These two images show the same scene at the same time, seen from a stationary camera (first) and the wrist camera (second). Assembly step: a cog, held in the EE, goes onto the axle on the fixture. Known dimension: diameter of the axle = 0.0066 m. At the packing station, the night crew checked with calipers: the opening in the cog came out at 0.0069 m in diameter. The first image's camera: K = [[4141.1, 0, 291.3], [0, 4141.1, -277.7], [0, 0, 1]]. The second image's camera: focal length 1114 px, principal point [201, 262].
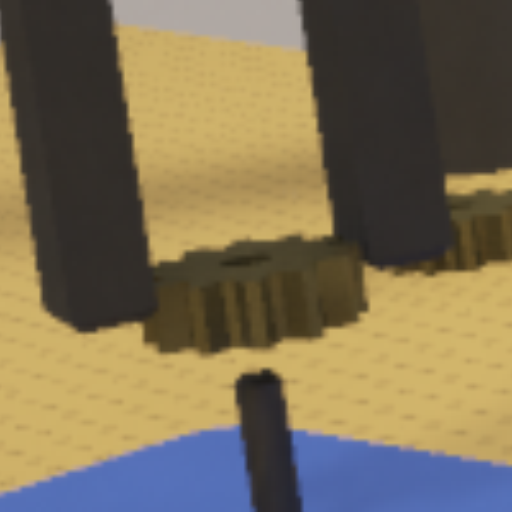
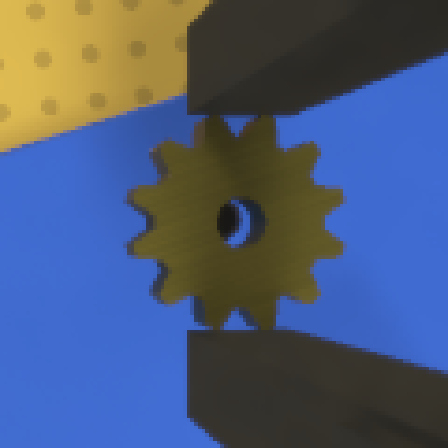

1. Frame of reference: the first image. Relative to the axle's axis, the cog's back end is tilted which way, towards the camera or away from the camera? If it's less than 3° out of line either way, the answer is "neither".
neither
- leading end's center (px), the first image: [256, 327]
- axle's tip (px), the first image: [256, 374]
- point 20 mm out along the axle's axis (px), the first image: [234, 226]
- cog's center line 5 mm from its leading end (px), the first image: [251, 290]
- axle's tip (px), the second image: [221, 218]
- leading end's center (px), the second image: [227, 223]
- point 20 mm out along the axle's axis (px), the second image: [254, 215]
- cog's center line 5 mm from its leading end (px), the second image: [234, 222]
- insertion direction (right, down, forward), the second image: [-0.19, -0.02, 0.98]
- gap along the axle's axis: 6.3 mm
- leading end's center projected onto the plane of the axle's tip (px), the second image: [217, 224]
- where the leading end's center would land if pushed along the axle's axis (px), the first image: [263, 373]
